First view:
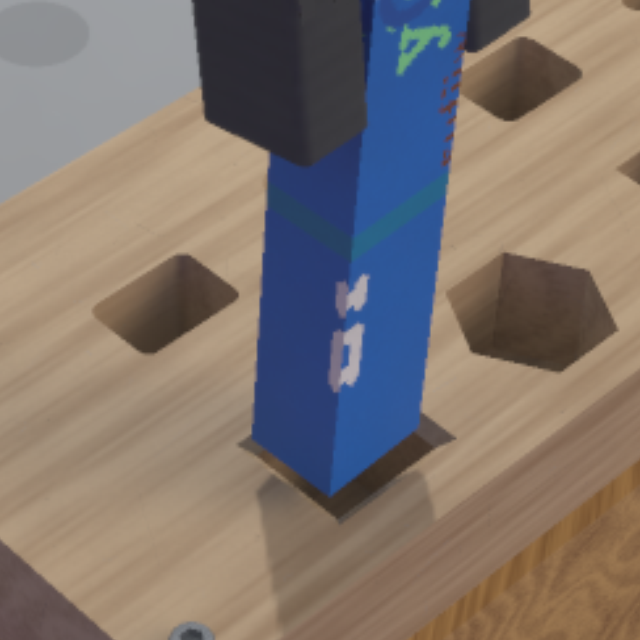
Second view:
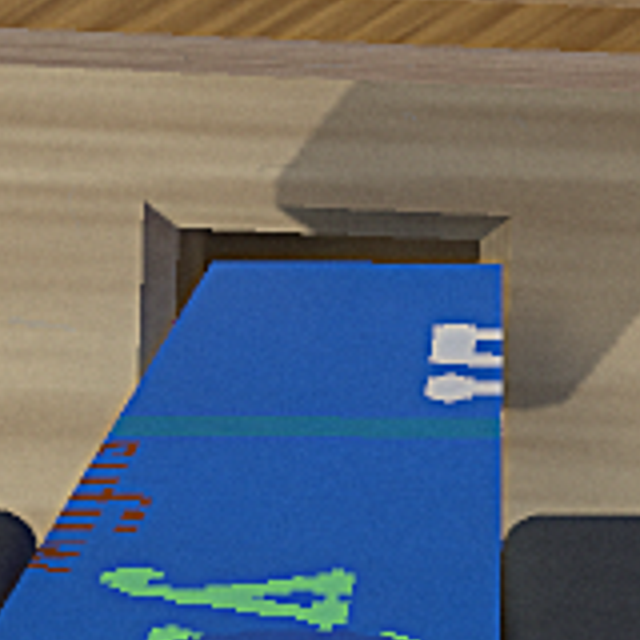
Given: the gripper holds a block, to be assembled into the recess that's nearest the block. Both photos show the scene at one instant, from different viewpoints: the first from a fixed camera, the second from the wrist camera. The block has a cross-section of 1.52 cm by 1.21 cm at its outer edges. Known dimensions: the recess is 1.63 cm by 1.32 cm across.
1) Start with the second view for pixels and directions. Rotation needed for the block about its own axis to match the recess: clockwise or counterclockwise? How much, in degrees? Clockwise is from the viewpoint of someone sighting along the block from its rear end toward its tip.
Clockwise, 2 degrees
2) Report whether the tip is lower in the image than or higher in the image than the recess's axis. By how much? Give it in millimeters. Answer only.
Lower, 0.2 mm
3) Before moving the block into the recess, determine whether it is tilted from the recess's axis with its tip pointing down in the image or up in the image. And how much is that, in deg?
Down, 1 degree
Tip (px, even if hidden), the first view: (334, 438)
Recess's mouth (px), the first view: (346, 441)
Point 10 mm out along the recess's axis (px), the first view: (351, 381)
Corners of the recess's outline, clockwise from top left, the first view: (256, 445), (355, 377), (436, 438), (338, 509)
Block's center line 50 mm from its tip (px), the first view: (364, 107)
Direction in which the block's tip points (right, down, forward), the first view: [-0.02, 0.75, 0.66]
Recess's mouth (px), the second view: (322, 361)
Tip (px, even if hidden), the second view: (357, 373)
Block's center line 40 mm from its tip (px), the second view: (305, 586)
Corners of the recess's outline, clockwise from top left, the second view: (174, 233), (479, 246), (469, 490), (166, 476)
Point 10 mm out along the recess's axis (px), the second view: (309, 405)
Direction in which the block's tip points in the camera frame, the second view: [0.04, -0.05, 1.00]
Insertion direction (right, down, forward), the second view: [0.04, -0.06, 1.00]
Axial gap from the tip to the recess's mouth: 1.9 mm
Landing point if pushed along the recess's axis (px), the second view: (359, 365)
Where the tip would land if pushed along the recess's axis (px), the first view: (333, 449)
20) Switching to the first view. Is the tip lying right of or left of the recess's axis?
Left
